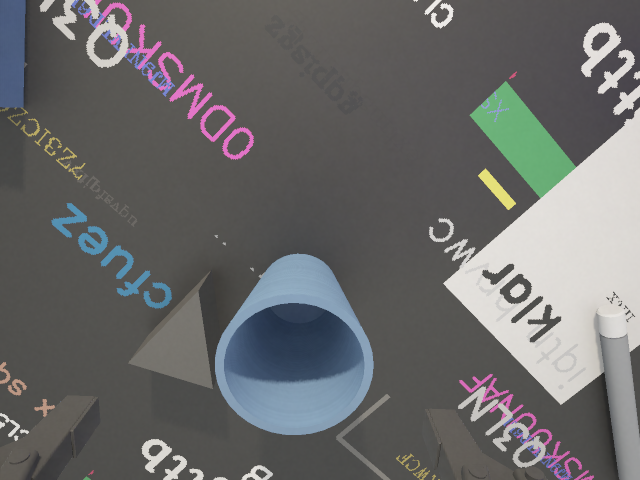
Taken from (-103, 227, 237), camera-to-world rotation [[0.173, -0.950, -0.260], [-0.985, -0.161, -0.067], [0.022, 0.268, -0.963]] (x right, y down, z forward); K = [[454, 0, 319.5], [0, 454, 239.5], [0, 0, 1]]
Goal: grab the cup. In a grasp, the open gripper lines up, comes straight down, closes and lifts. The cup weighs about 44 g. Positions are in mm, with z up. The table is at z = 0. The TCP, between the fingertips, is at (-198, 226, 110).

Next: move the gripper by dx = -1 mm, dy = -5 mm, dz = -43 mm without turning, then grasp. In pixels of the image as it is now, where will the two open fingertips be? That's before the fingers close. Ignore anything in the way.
(159, 348) and (410, 358)

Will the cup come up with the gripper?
Yes.

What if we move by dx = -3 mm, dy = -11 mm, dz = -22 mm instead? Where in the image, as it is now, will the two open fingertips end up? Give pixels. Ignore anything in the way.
(155, 382) and (434, 392)

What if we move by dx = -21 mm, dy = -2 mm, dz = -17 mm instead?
(124, 429) and (405, 439)
